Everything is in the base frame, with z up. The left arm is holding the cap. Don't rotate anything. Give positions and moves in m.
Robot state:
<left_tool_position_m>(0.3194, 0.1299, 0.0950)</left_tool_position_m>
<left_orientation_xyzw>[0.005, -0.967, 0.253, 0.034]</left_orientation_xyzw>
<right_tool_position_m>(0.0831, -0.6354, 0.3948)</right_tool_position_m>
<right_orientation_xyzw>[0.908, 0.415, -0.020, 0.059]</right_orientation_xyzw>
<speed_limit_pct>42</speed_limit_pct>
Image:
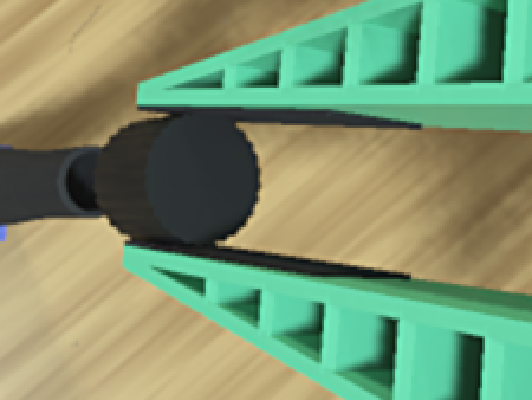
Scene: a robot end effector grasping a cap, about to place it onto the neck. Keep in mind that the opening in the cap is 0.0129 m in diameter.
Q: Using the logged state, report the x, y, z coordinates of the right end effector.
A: (0.0831, -0.6354, 0.3948)
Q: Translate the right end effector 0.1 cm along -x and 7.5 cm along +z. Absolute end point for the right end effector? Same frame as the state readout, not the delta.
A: (0.0821, -0.6354, 0.4698)
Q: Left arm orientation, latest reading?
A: [0.005, -0.967, 0.253, 0.034]
